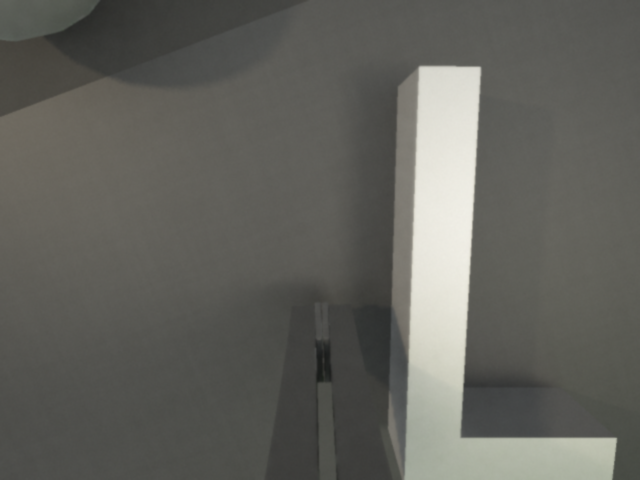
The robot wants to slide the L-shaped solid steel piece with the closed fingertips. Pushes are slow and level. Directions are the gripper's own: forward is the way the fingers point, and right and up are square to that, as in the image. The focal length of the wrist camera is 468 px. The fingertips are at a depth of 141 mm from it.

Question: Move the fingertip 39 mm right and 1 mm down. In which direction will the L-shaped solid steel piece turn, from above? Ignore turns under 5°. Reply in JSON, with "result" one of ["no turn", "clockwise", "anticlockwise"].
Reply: {"result": "no turn"}

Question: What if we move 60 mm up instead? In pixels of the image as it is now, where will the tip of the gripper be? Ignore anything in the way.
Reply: [314, 126]

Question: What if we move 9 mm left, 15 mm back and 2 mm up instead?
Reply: [290, 353]
